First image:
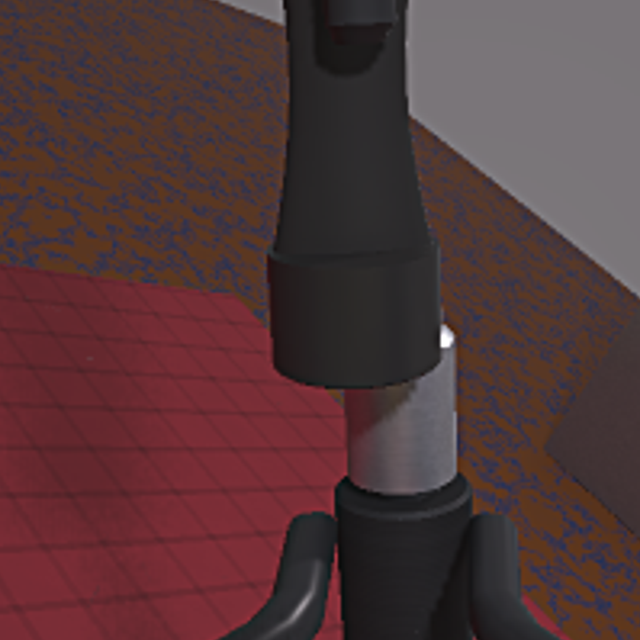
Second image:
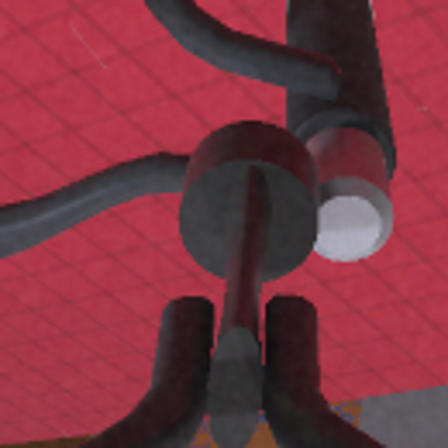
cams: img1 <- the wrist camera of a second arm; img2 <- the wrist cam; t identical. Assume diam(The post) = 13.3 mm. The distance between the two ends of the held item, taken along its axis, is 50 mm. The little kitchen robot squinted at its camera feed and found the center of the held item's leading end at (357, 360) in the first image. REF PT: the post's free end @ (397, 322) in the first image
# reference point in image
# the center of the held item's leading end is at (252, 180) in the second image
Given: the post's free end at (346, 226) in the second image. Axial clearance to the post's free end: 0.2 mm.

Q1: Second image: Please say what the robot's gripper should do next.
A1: Shift the held item 12.8 mm right and 7.4 mm away from the camera. Then slide it straight on.
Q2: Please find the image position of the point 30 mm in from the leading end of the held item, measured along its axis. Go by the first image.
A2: (347, 75)
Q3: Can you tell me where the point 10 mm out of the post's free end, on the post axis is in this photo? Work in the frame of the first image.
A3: (394, 238)
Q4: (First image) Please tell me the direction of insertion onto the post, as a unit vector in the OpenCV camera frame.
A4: [0.01, 0.95, 0.30]
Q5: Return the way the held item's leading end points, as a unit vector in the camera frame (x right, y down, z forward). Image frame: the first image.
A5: [0.01, 0.95, 0.31]
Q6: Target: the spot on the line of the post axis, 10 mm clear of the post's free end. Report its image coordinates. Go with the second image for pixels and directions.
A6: (349, 262)
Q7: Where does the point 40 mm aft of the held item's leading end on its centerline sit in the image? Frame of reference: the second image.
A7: (239, 342)
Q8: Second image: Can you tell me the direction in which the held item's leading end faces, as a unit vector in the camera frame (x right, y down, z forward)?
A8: [0.02, -0.38, 0.92]
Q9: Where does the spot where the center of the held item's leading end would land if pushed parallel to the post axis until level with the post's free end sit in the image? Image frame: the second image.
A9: (252, 179)
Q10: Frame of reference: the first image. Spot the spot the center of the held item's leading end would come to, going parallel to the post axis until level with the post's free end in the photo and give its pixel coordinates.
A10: (357, 362)
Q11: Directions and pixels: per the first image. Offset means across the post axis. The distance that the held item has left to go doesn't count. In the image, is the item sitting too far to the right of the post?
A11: No
